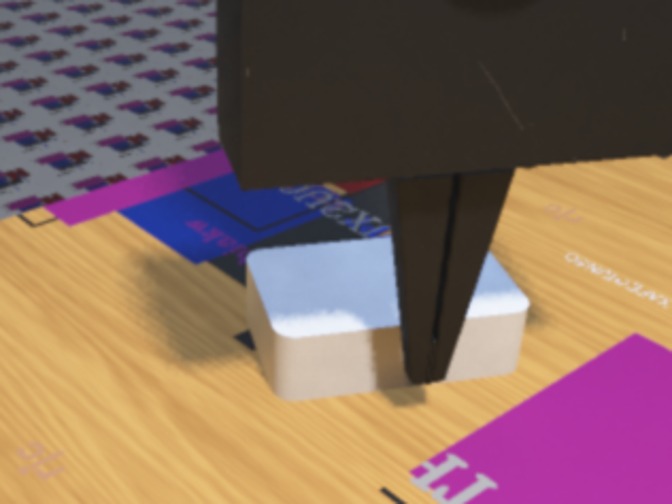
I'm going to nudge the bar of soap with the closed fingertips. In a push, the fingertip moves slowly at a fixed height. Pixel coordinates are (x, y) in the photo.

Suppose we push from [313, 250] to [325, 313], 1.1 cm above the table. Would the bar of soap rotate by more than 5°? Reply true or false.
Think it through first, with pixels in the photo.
In the photo, it goes mostly down.
The center of mass is at [380, 310]. Projected to the push's height, it's at [380, 316].
The push's line passes left of the center of mass.
Pushing down, left of the center of mass, turns it counterclockwise.
Answer: true
